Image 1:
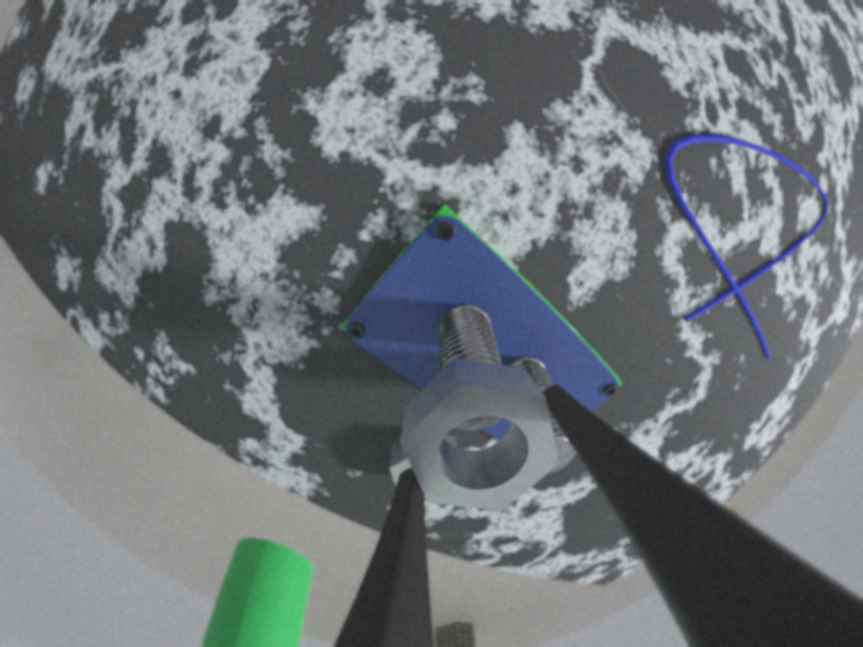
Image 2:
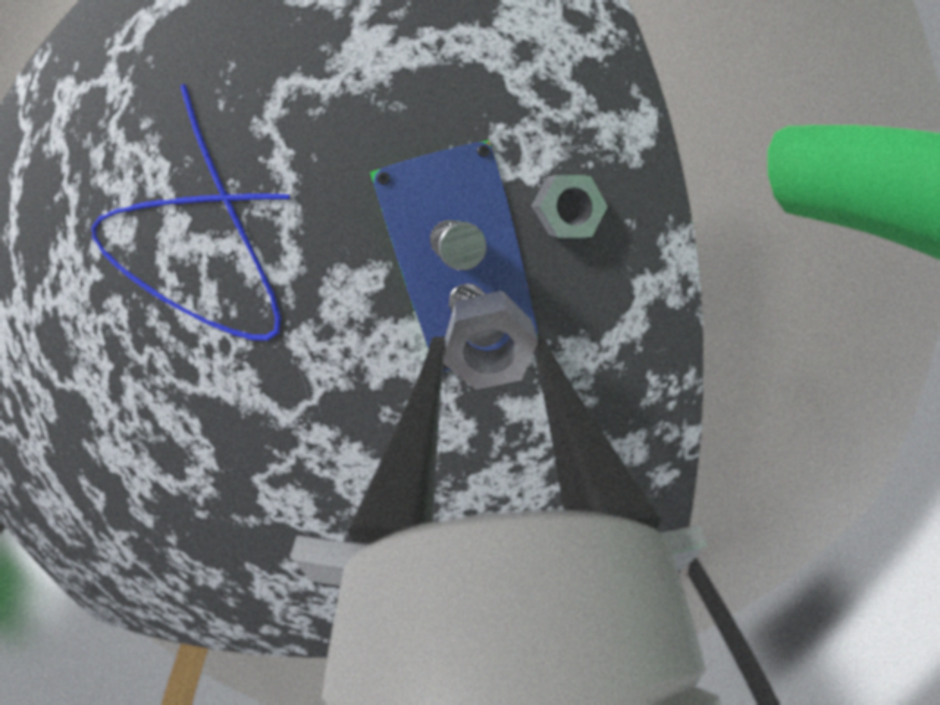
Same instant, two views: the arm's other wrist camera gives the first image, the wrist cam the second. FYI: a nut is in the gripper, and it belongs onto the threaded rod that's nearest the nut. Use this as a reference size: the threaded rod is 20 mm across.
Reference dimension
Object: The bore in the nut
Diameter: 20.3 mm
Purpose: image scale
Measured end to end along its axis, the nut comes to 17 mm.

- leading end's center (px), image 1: [475, 418]
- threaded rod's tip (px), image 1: [474, 407]
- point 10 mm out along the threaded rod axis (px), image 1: [476, 433]
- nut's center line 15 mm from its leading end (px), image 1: [482, 450]
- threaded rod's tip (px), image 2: [485, 326]
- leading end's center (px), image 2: [487, 329]
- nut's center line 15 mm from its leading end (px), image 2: [489, 349]
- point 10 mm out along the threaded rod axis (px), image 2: [490, 334]
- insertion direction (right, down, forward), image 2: [-0.18, -0.37, 0.91]
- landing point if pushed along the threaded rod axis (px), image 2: [485, 326]
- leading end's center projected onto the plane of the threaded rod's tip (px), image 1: [474, 407]

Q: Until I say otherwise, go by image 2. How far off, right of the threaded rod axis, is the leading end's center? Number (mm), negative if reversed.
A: 0.1

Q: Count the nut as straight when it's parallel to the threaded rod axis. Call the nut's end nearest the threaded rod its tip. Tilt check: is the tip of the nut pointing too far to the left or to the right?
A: right

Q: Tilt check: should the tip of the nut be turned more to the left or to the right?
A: left

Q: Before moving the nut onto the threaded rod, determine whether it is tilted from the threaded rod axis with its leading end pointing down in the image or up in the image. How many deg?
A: up, 12°

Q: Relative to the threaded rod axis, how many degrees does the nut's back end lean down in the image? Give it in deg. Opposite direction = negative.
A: 12
